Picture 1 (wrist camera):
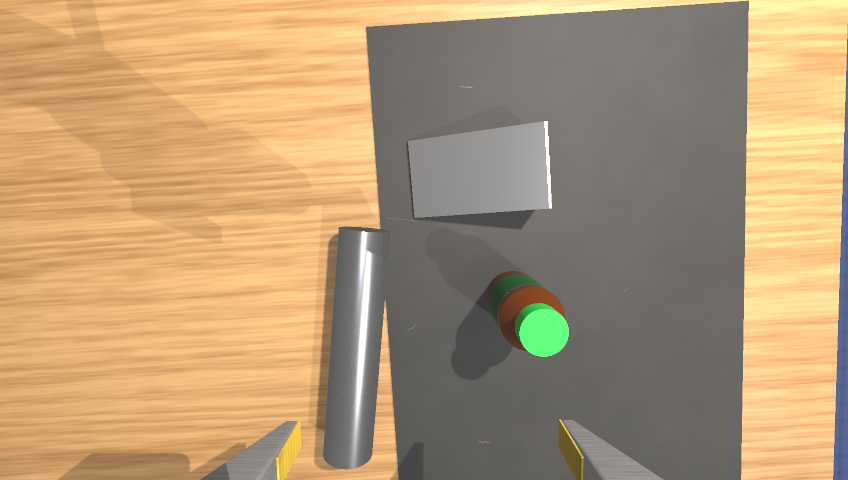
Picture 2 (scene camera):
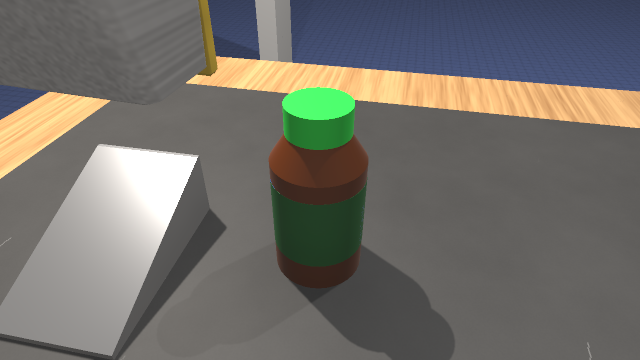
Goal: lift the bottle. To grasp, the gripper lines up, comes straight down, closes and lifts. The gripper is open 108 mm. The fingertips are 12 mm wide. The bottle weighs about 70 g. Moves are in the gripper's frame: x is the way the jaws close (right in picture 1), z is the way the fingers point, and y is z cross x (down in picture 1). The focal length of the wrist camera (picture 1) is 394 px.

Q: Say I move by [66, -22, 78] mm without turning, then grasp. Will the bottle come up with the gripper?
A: Yes.

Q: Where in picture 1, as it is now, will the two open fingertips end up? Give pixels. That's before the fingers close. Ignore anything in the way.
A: [447, 324] and [625, 323]
